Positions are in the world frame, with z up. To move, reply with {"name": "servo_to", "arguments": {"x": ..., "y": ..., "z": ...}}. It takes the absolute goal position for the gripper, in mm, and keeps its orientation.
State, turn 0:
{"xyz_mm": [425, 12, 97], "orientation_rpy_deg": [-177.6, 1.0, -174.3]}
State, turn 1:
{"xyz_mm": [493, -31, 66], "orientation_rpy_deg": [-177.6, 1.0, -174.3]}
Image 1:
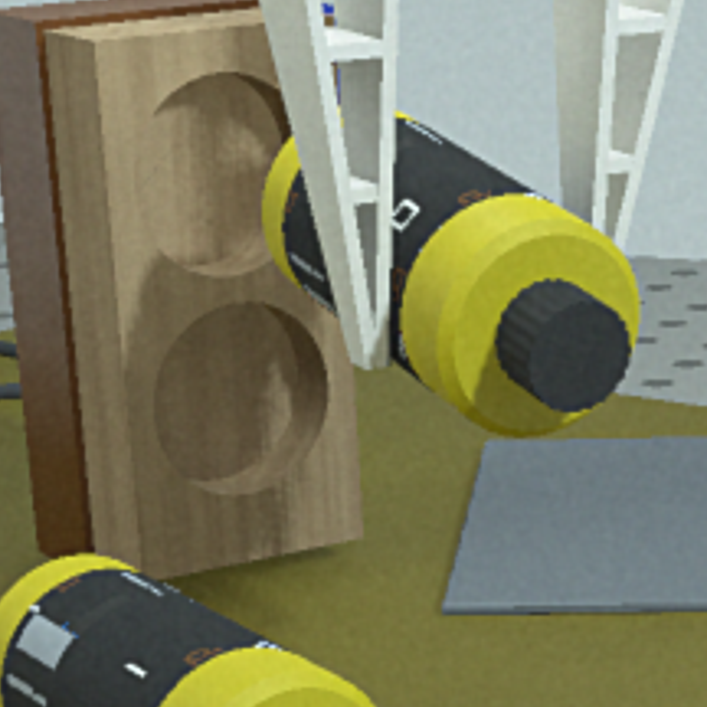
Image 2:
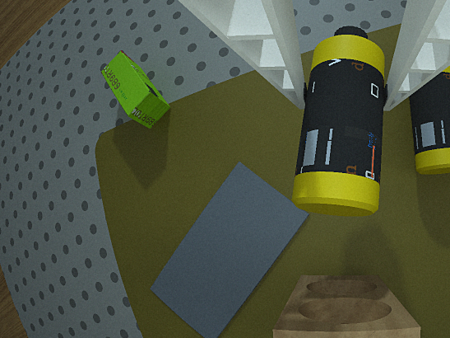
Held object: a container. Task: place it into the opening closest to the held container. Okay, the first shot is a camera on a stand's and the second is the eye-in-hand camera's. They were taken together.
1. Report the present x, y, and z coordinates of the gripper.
[493, -31, 66]

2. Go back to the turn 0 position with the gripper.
{"name": "servo_to", "arguments": {"x": 425, "y": 12, "z": 97}}
